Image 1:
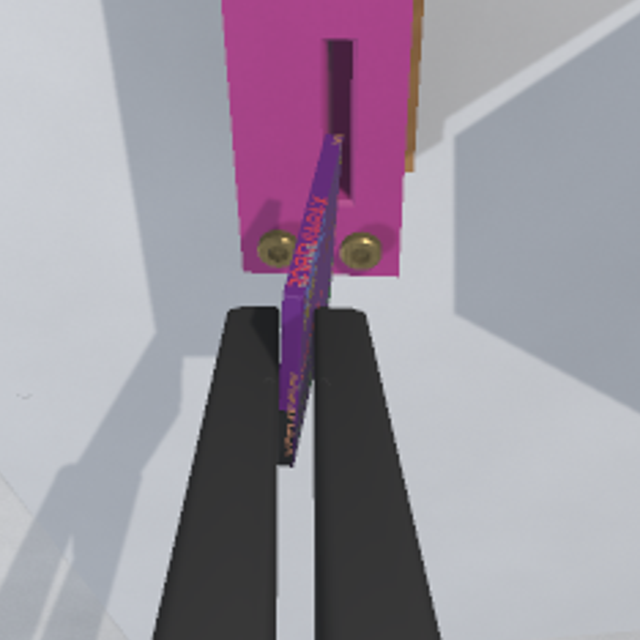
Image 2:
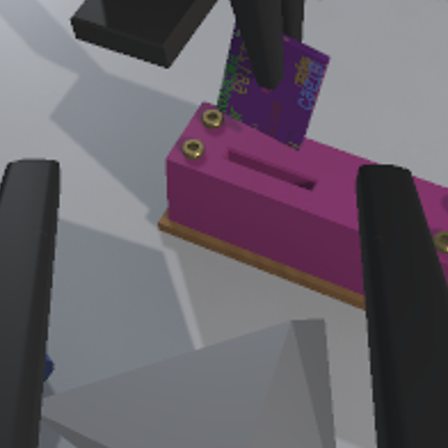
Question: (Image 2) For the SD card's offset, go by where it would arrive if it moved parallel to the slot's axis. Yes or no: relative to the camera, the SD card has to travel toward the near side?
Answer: Yes

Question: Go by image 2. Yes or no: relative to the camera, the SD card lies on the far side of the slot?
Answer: Yes

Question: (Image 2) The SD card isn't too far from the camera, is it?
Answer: Yes, it is.

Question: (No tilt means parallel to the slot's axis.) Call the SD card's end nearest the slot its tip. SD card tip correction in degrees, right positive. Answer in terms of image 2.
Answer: 8

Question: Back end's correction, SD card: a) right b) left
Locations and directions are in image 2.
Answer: b

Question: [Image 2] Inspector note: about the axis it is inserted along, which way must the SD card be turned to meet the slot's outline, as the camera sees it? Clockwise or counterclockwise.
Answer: counterclockwise

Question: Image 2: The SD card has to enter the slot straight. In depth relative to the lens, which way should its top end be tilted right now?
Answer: Toward the lens

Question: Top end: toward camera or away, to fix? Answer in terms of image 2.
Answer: toward

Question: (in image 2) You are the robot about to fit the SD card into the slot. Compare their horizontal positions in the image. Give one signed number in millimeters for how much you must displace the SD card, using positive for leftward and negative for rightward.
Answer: -3.4 mm
